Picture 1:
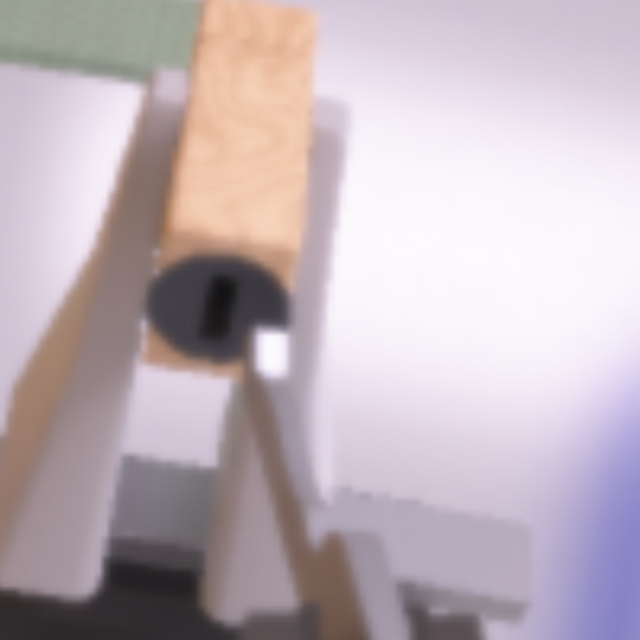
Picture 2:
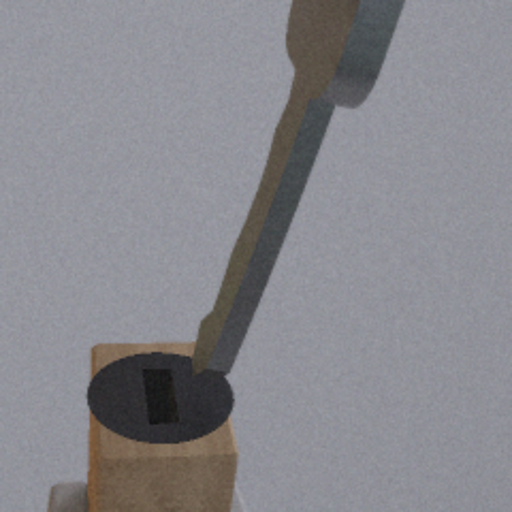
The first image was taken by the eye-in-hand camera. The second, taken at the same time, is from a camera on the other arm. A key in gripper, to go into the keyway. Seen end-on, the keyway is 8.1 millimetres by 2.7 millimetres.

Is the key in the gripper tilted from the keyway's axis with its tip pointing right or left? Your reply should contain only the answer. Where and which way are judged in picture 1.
Left
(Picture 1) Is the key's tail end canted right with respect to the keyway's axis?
Yes
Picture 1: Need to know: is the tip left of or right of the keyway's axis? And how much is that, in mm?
Right, 3.7 mm
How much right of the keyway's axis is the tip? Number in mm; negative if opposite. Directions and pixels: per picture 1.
3.7
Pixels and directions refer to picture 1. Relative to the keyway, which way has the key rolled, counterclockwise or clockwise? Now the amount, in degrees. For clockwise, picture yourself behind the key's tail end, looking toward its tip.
Clockwise, 3°
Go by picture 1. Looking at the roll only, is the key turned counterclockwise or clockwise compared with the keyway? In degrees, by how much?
Clockwise, 3°
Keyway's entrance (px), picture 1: (218, 308)
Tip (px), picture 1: (257, 337)
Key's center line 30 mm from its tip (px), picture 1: (325, 588)
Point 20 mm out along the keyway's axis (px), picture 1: (201, 461)
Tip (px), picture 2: (203, 371)
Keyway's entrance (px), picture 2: (160, 395)
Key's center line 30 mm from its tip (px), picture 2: (318, 71)
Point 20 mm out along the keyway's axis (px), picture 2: (172, 208)
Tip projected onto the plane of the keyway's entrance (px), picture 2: (201, 395)
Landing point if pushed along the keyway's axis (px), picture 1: (258, 316)
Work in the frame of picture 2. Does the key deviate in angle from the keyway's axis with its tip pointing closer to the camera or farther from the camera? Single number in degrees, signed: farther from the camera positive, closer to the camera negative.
-3
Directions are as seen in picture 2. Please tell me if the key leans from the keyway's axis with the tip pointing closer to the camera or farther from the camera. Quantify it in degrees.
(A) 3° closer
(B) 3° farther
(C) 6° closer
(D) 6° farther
A
